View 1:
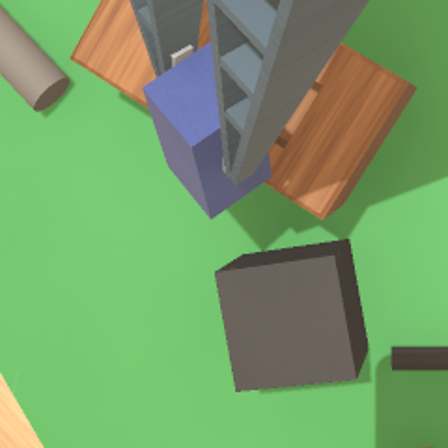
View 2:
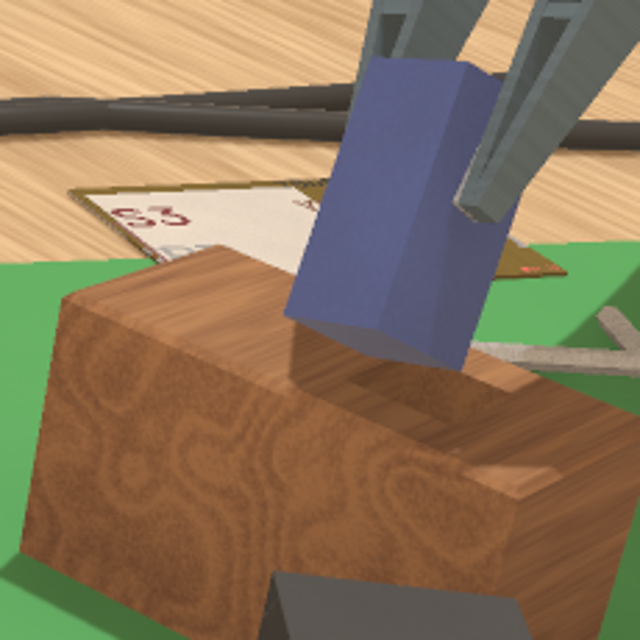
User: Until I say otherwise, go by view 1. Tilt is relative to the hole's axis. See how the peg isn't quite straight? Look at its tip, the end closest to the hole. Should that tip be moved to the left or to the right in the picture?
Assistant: Right

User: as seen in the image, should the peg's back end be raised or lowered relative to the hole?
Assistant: it should be lowered.

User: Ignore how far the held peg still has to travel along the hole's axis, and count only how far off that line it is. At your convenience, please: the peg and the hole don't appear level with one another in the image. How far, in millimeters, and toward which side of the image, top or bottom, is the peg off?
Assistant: Toward the bottom, 17.0 mm

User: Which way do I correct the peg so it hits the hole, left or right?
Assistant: right

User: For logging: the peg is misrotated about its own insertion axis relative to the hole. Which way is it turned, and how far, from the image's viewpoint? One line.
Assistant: clockwise 17 degrees

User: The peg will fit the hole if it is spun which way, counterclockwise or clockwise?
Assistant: counterclockwise
